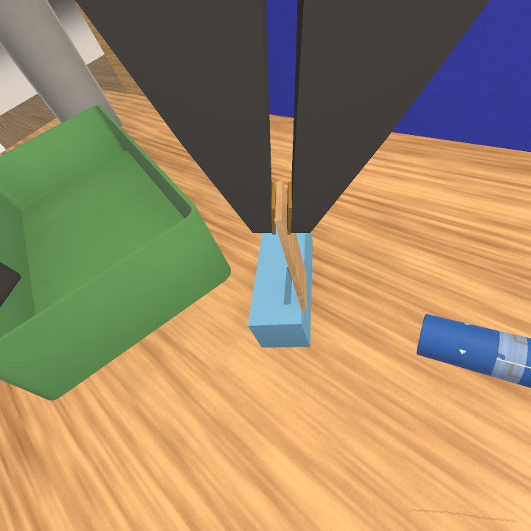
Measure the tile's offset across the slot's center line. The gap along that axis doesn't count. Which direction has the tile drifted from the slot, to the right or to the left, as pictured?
It has drifted to the right.
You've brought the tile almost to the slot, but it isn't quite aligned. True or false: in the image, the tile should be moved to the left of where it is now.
True
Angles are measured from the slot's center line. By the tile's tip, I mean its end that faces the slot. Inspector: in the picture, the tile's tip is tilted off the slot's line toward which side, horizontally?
Left
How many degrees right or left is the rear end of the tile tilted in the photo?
2° right.
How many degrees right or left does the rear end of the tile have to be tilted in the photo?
2° left.
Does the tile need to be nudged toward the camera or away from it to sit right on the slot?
Away from it
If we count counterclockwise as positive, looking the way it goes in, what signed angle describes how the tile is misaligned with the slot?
3°
